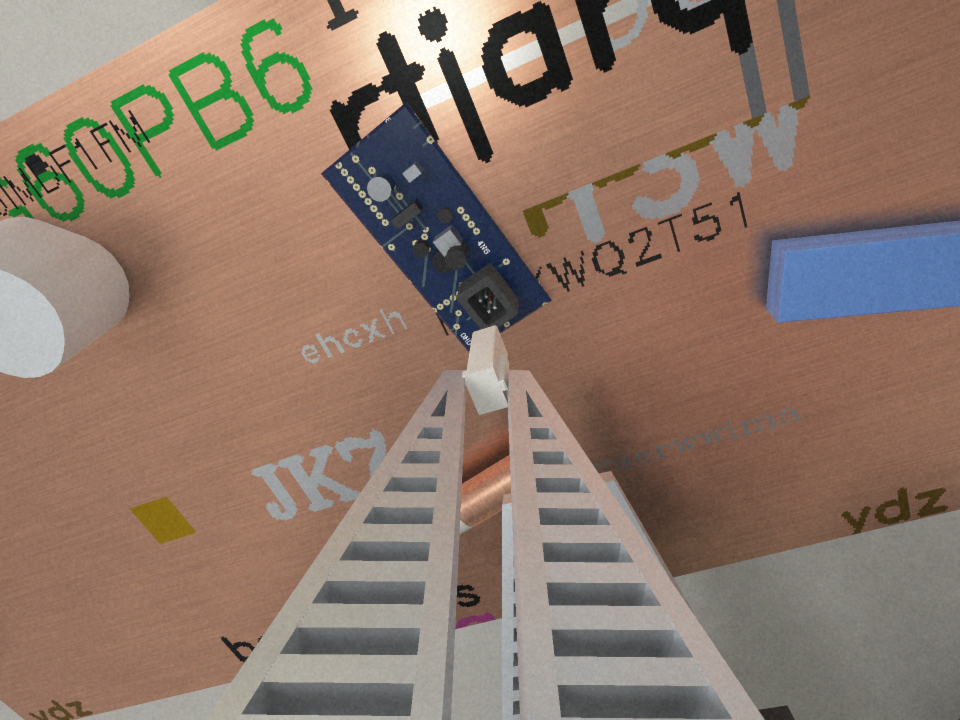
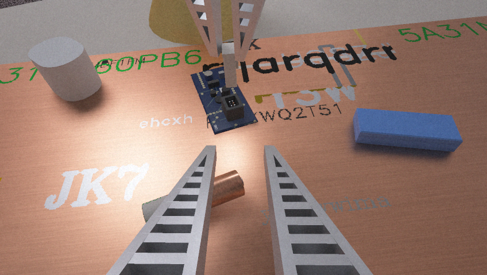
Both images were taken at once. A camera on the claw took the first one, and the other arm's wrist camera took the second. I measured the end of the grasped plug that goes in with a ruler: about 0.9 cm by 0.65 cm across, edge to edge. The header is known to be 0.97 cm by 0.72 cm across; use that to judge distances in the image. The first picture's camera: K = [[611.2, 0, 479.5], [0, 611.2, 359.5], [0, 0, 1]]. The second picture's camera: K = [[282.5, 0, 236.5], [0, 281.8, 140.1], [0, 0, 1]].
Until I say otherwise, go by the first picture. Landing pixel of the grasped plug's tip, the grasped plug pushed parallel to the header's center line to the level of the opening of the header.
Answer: (493, 315)
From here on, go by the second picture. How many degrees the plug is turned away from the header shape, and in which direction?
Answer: 16° clockwise
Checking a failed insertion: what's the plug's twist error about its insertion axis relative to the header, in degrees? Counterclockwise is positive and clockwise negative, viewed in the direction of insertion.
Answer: -16°
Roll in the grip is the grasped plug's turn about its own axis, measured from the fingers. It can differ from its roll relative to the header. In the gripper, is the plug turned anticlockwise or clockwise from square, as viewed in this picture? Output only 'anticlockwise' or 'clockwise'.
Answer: anticlockwise
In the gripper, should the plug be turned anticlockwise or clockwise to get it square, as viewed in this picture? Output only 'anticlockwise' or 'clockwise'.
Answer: clockwise
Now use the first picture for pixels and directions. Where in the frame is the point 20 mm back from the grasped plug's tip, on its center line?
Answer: (486, 384)
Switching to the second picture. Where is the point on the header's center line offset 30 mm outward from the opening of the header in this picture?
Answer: (228, 61)
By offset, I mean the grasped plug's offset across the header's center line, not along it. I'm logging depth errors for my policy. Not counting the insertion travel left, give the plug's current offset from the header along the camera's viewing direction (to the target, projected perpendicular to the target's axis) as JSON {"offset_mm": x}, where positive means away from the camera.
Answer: {"offset_mm": -2.9}
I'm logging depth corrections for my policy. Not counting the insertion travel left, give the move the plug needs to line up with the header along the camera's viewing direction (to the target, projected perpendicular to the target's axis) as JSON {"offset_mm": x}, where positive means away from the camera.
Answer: {"offset_mm": 2.9}
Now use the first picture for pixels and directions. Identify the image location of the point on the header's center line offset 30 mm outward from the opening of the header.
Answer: (481, 358)
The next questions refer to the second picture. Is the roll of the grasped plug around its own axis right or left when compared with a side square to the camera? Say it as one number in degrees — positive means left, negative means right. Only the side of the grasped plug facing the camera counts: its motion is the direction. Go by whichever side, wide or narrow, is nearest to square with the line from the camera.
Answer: 1
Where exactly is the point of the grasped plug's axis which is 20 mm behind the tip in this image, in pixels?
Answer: (228, 53)
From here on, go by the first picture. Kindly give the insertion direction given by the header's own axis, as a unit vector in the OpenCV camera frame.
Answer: [0.06, -0.47, 0.88]
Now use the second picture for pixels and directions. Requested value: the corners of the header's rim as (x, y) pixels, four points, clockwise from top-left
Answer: (224, 98), (234, 95), (239, 104), (228, 107)
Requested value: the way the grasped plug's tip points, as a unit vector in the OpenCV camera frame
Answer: [0.05, 0.64, 0.77]
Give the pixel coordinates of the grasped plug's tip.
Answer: (231, 82)
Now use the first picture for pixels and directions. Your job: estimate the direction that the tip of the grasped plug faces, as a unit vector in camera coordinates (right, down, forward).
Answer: [0.06, -0.47, 0.88]
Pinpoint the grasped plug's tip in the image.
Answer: (490, 343)
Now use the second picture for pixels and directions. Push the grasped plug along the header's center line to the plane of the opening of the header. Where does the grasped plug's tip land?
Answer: (233, 104)
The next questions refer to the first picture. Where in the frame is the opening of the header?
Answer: (487, 306)
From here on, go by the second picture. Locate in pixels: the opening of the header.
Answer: (231, 101)
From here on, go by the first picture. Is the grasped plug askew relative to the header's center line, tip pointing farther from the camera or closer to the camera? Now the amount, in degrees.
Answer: 0°
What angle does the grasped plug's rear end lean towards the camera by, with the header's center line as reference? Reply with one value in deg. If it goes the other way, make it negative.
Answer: 0
